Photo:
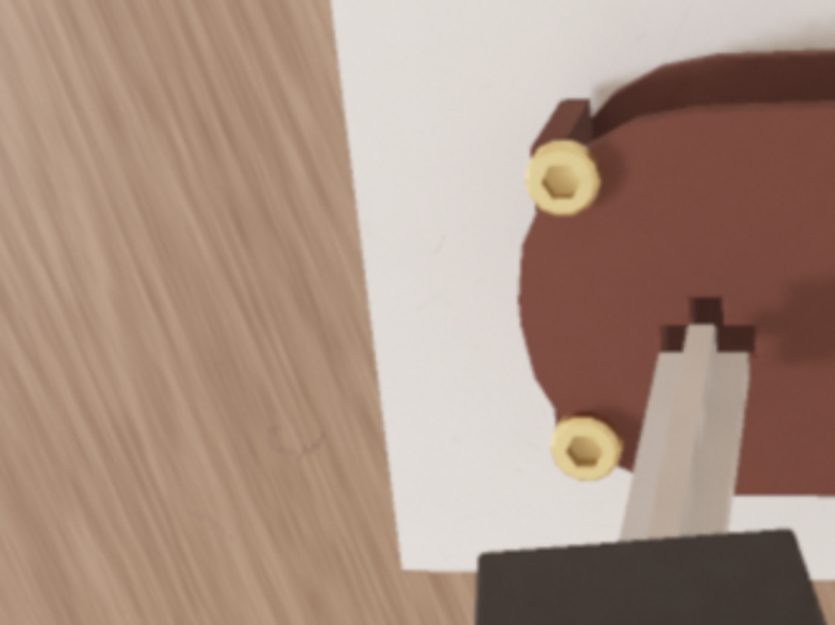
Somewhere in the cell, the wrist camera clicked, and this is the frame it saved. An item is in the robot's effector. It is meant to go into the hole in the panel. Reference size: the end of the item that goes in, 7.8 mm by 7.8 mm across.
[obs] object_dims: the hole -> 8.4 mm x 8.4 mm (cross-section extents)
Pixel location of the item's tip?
(704, 363)
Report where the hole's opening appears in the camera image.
(709, 340)
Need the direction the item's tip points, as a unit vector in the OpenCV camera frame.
[0.19, -0.45, 0.87]
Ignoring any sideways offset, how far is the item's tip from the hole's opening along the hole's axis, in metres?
0.0054 m
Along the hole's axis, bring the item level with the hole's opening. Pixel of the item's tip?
(710, 338)
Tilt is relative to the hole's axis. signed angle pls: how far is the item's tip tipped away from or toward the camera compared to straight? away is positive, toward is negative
-8°
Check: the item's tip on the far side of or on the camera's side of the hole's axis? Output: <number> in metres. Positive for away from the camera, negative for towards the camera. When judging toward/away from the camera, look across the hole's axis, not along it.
-0.0002
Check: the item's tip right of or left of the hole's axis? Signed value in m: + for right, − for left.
0.0000
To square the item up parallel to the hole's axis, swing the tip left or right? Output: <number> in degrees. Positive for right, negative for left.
2
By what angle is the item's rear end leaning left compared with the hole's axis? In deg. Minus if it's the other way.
-2
